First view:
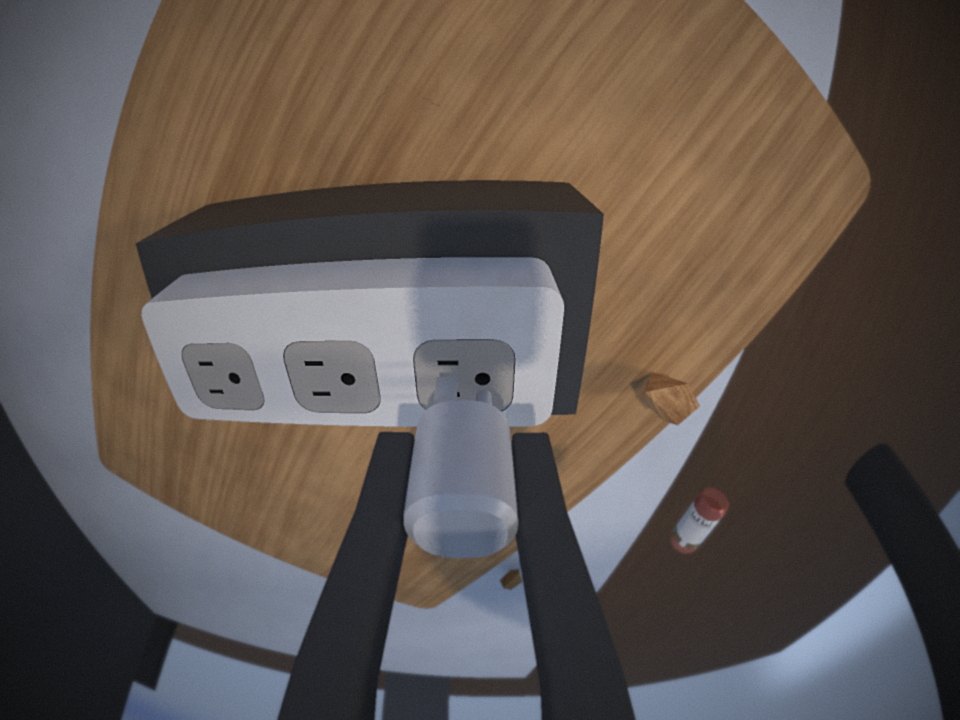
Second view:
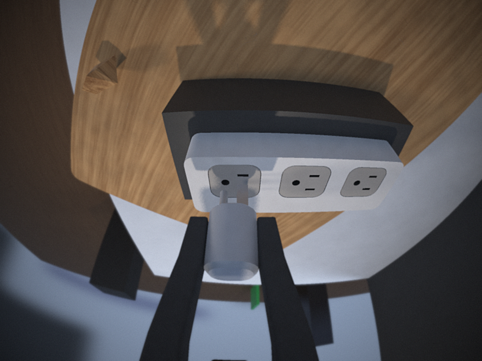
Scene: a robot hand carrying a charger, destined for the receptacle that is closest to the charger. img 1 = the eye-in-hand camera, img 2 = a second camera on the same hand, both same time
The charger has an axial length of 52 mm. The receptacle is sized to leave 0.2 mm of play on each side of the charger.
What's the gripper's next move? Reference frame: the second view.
It's lined up and straight, so push it straight in.

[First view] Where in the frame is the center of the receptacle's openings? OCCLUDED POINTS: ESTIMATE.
(464, 379)

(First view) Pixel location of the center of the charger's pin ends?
(464, 394)

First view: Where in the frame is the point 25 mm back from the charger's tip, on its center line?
(462, 452)

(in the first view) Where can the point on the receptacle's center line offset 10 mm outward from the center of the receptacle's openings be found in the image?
(463, 398)

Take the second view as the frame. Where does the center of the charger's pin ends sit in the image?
(234, 192)

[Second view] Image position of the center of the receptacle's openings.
(234, 182)

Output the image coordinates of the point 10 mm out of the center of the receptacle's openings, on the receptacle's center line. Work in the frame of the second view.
(234, 194)

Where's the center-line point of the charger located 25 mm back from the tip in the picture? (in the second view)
(232, 227)

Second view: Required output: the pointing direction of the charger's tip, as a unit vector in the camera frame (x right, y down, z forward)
[0.01, -0.72, 0.69]

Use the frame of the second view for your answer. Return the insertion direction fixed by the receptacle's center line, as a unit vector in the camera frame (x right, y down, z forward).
[0.01, -0.72, 0.69]

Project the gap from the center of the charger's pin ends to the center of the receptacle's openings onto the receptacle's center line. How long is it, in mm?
8.1 mm

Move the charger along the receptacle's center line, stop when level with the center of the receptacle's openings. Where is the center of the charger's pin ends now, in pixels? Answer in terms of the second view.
(234, 182)

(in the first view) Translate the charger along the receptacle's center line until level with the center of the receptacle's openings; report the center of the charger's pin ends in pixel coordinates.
(465, 379)

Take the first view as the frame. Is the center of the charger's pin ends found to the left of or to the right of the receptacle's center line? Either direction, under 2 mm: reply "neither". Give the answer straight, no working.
neither
